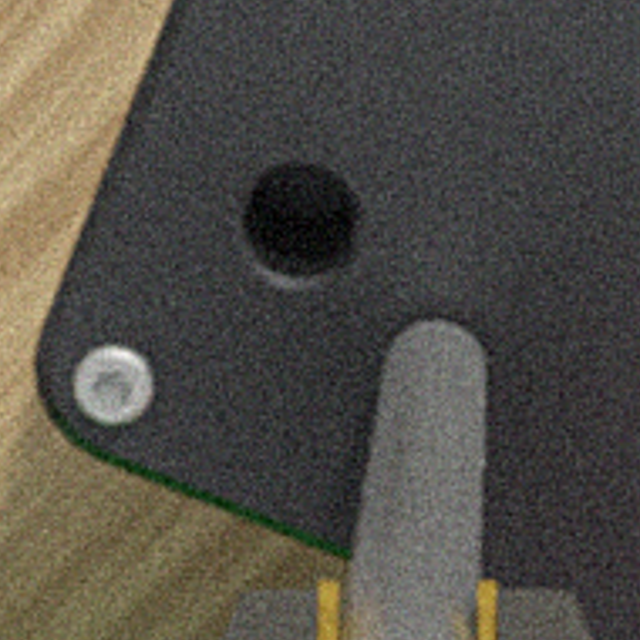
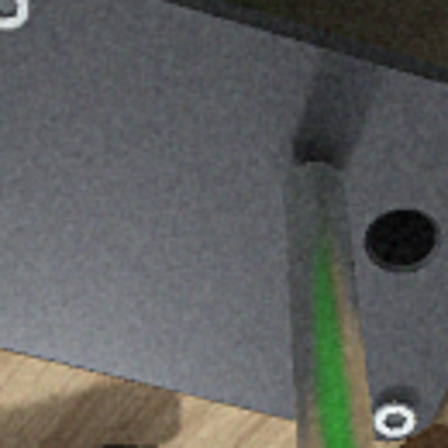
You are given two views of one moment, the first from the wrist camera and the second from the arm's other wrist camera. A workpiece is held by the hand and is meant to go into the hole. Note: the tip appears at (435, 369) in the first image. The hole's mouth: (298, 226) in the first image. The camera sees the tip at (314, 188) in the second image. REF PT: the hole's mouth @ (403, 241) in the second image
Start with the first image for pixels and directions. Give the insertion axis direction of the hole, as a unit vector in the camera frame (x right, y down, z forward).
[0.00, -0.33, 0.94]

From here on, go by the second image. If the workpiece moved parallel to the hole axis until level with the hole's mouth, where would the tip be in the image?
(313, 176)

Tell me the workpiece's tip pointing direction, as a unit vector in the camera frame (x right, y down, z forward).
[-0.05, -0.60, 0.80]

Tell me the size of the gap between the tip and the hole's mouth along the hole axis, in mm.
2 mm

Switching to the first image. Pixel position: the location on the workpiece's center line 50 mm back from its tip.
(413, 593)

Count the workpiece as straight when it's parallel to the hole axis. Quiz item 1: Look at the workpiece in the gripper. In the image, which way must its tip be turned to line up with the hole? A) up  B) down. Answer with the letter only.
A

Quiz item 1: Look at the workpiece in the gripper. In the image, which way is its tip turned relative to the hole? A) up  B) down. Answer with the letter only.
B

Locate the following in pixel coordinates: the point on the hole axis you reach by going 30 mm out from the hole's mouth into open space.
(280, 340)

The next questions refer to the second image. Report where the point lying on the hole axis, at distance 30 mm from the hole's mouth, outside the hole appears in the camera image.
(423, 429)

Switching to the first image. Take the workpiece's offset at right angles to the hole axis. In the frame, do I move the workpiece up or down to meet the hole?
up

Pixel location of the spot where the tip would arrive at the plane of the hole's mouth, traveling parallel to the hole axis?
(434, 360)

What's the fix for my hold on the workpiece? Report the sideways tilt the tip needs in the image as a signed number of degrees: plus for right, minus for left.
-2°

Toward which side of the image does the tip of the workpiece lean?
Right

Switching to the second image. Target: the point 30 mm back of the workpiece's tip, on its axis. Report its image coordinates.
(330, 385)
